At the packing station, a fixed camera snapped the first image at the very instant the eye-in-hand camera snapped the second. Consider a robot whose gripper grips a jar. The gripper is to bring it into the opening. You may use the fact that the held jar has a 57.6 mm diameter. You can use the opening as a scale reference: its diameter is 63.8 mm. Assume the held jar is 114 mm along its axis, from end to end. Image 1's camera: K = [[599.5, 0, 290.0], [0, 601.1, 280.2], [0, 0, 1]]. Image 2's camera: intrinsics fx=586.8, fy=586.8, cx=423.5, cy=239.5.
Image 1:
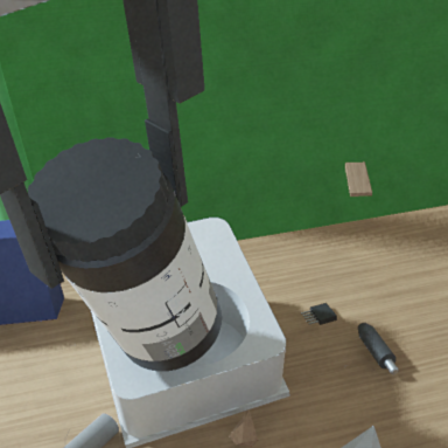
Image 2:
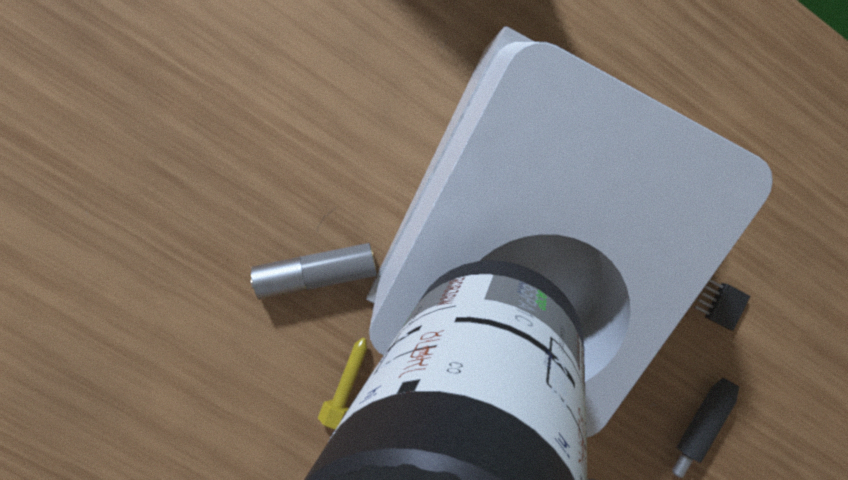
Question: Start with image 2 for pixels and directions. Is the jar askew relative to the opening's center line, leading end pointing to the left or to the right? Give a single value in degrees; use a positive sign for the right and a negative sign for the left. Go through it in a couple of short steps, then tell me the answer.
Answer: Leading end at (496, 338)
50 mm back along its center line: (471, 425)
If it were straight, that would be at (518, 432)
The difference has a component of 42.4 px to the left
At about 3.85 px/mm, that's 42.4 / 3.85 = 11.0 mm
Its rear end leans asin(11.0 / 50) = 13° that way, so its leading end points to the right
Answer: 13

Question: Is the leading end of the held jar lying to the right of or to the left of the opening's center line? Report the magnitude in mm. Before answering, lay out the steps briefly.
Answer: Leading end at (496, 338), opening at (541, 318)
Gap along the axis ≈ 13.4 mm
Pushed straight in, it lands at (491, 320)
Its miss has a component of 47.7 px to the left
Scale that way ≈ 2.8 px/mm
Offset = 47.7 / 2.8 = 17.0 mm
Answer: 17.0 mm left

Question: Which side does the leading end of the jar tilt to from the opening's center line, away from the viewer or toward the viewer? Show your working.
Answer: Leading end at (496, 338)
50 mm back along its center line: (471, 425)
If it were straight, that would be at (518, 432)
The difference has a component of 16.4 px toward the viewer
At about 3.28 px/mm, that's 16.4 / 3.28 = 5.0 mm
Its rear end leans asin(5.0 / 50) = 6° that way, so its leading end points away from the viewer
Answer: away
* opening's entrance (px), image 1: (194, 320)
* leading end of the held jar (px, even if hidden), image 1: (171, 324)
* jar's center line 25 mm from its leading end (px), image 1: (158, 301)
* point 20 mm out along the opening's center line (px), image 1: (193, 298)
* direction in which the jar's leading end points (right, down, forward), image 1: [0.10, 0.54, 0.84]
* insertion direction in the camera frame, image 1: [-0.07, 0.67, 0.74]
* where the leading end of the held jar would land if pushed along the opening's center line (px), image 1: (173, 339)
